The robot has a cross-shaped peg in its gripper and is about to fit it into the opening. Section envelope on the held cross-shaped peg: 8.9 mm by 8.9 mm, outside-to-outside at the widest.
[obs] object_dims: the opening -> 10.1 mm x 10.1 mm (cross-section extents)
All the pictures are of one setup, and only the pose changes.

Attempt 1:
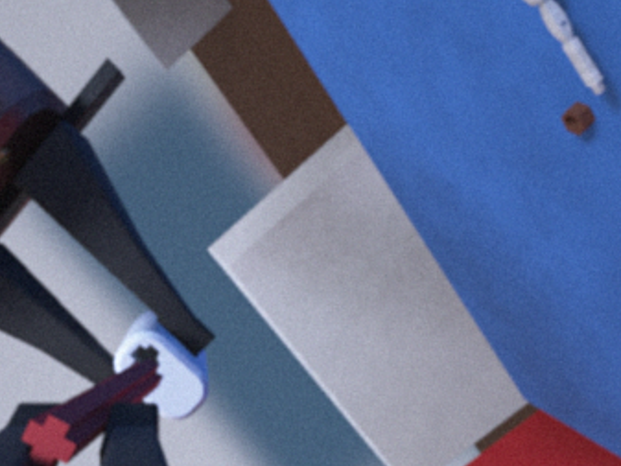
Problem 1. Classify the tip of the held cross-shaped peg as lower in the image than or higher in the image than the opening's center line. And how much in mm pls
Higher, 0.5 mm
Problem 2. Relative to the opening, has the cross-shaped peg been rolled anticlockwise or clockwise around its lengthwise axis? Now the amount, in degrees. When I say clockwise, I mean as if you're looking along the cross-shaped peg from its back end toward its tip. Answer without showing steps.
Anticlockwise, 16°
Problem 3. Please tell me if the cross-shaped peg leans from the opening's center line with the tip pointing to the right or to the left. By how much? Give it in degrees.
Right, 8°
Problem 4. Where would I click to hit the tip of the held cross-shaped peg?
x=147, y=374
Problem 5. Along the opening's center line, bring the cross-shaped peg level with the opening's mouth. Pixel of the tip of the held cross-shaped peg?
x=152, y=358
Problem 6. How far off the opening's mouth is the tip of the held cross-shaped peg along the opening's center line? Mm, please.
Unclear from nearly end-on: about 11 to 33 mm. A look from the side would settle it.

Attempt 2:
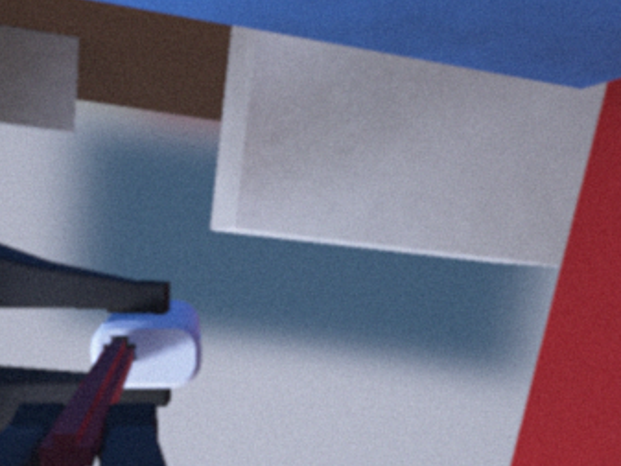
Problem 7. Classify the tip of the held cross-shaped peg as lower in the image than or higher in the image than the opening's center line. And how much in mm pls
0.0 mm
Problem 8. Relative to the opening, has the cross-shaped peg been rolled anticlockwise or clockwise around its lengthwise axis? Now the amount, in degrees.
0°
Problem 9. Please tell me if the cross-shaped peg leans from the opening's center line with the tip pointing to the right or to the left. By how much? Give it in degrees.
0°
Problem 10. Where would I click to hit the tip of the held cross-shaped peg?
x=118, y=354
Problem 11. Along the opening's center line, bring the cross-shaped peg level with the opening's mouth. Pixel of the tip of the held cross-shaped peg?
x=119, y=352
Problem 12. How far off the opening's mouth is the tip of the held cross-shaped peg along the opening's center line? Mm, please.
Unclear from nearly end-on: about 0 to 14 mm. A look from the side would settle it.
